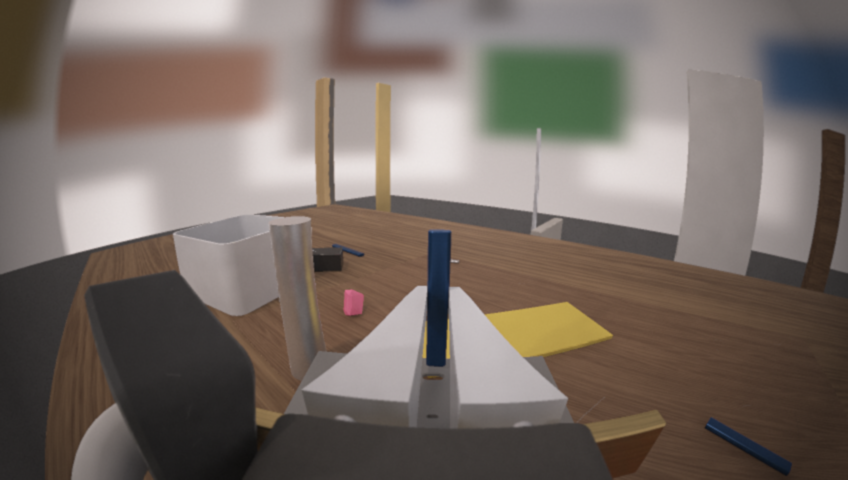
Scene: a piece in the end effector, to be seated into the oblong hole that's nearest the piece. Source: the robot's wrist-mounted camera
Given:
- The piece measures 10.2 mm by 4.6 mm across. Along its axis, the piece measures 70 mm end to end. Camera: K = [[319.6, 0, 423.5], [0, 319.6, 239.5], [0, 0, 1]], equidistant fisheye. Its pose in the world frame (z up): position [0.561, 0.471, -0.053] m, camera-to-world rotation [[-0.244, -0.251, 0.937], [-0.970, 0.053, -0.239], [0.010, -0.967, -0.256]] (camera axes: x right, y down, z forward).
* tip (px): (435, 364)
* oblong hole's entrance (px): (433, 376)
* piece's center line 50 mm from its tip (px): (438, 273)
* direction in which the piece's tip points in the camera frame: [-0.01, 0.97, 0.26]
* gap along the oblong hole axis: 4 mm
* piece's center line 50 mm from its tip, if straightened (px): (438, 273)
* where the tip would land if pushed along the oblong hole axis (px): (435, 370)
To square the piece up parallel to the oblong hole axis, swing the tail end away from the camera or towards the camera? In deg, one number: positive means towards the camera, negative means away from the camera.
0
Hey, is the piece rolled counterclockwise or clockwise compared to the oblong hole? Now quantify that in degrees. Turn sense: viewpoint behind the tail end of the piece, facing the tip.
clockwise, 1 degree
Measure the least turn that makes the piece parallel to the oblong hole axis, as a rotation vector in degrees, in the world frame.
[0, 0, 0]
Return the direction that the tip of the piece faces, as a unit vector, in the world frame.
[0.00, 0.00, -1.00]
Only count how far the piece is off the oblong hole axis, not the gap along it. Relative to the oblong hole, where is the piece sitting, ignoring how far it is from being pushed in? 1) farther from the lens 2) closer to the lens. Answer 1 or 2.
1
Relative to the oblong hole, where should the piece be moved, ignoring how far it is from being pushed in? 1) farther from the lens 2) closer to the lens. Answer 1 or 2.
2
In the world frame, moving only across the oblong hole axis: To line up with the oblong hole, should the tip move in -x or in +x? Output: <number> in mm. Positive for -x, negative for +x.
5
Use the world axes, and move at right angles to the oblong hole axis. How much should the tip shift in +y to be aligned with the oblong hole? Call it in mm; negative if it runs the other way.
3
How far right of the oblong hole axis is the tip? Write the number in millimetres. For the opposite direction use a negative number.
1
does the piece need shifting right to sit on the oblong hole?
no
